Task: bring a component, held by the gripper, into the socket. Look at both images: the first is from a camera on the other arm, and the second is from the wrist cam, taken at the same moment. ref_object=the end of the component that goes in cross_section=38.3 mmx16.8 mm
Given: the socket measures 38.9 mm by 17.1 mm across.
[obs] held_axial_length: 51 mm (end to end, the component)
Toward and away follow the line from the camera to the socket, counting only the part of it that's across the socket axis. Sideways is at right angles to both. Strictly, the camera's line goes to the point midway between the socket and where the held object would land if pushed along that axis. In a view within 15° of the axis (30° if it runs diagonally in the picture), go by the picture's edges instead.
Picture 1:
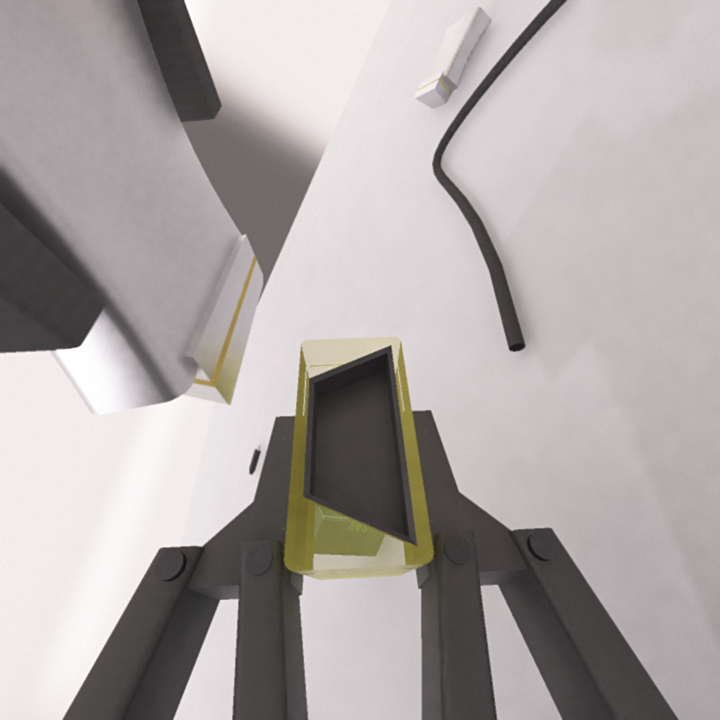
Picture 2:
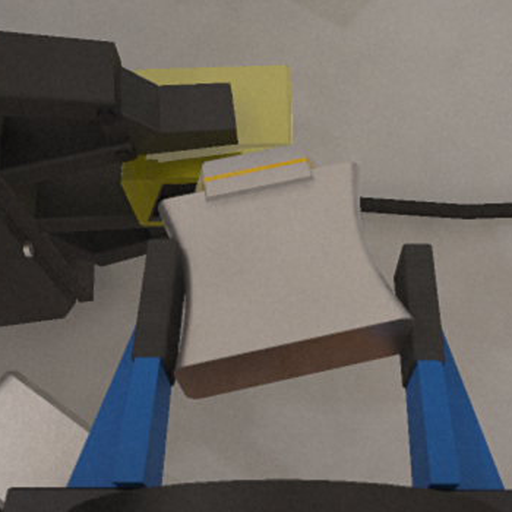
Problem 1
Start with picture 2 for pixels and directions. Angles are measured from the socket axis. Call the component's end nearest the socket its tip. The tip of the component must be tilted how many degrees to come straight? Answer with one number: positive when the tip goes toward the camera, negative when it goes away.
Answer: +10°
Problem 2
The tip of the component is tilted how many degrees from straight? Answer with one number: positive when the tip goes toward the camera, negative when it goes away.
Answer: -10°
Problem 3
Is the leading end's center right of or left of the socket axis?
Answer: right
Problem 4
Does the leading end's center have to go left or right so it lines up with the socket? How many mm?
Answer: 11.4 mm left
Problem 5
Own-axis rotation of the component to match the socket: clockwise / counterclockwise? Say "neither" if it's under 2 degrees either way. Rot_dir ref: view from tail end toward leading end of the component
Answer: clockwise
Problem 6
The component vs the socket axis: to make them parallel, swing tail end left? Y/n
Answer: yes
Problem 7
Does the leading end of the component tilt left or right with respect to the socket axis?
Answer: left
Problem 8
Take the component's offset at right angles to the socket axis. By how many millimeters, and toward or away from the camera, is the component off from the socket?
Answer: 29.1 mm toward the camera.
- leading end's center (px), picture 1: (211, 339)
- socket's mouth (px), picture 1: (354, 428)
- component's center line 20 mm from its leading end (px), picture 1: (148, 241)
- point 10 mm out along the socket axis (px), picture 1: (353, 405)
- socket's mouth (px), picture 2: (212, 201)
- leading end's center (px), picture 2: (256, 176)
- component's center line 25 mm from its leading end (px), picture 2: (274, 257)
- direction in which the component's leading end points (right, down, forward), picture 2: [-0.21, -0.80, 0.56]
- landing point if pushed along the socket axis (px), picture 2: (256, 138)
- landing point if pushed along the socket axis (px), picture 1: (230, 371)
